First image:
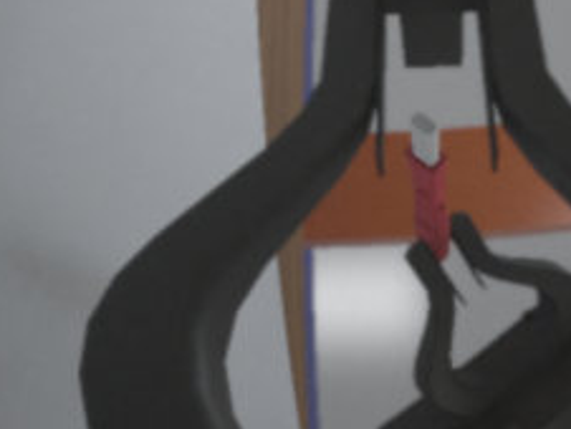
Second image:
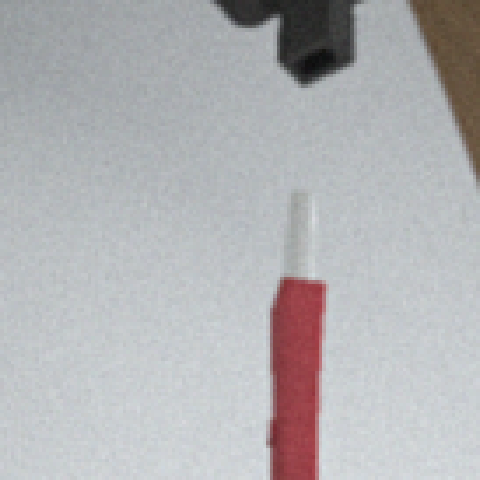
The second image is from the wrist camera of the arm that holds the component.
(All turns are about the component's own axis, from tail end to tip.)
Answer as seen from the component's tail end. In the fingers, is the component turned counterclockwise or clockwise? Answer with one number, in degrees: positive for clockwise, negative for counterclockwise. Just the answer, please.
12
